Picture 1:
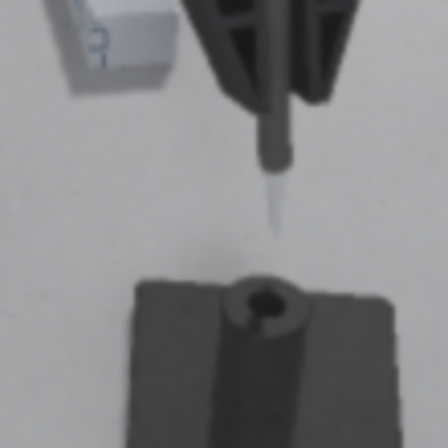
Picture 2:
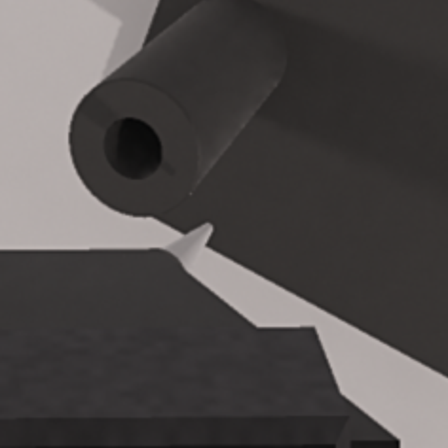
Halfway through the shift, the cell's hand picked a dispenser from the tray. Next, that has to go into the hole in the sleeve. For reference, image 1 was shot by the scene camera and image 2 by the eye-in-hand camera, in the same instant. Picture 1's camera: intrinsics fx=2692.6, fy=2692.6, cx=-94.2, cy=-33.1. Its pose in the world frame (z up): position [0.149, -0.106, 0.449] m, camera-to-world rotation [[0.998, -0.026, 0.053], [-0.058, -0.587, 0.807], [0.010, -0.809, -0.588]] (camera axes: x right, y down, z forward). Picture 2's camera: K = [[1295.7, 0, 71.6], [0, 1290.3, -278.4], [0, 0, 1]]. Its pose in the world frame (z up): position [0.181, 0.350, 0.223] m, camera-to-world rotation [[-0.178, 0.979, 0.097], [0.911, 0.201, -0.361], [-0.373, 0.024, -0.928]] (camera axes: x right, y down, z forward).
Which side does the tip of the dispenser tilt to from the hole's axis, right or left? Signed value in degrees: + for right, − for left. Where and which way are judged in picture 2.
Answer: 0
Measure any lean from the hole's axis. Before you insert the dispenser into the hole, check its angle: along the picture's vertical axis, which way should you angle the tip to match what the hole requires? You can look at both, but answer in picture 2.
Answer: Up
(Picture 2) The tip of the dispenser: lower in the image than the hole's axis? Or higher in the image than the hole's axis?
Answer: lower
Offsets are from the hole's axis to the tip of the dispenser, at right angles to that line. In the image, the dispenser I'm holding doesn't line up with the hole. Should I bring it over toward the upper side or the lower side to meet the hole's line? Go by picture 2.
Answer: upper
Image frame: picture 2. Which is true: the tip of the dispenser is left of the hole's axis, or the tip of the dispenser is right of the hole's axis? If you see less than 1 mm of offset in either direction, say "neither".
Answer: right
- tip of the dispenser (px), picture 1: [276, 236]
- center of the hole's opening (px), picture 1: [266, 304]
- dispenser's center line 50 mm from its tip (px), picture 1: [273, 55]
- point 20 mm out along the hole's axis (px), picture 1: [275, 232]
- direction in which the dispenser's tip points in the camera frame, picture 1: [0.09, 0.79, 0.60]
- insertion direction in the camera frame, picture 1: [-0.01, 0.81, 0.59]
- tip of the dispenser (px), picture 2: [208, 227]
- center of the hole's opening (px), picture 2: [132, 148]
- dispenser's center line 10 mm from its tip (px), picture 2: [186, 251]
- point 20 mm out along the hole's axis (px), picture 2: [78, 203]
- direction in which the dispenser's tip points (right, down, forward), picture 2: [0.37, 0.08, 0.93]
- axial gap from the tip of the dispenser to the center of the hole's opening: 6.8 mm
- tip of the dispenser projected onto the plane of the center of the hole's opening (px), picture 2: [222, 207]
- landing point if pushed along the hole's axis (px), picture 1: [273, 260]
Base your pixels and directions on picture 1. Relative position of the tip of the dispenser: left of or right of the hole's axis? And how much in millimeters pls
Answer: right, 0.3 mm
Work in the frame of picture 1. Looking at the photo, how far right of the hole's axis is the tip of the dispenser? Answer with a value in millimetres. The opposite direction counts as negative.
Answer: 0.3
